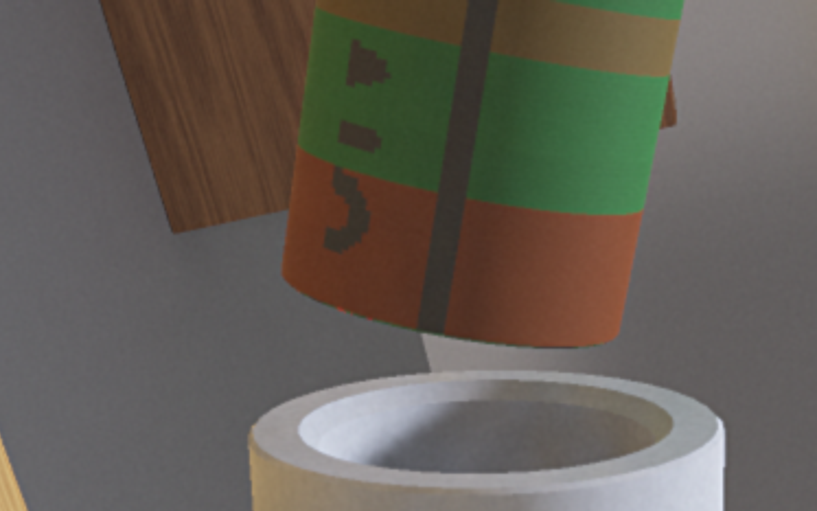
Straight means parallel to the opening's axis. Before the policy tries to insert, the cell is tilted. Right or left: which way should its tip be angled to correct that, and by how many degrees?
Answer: Right, 11 degrees

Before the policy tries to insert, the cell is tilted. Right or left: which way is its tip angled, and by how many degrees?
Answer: Left, 11 degrees

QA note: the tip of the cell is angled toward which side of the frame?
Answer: Left

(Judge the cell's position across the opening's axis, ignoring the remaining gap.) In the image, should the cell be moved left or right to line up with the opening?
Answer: Right
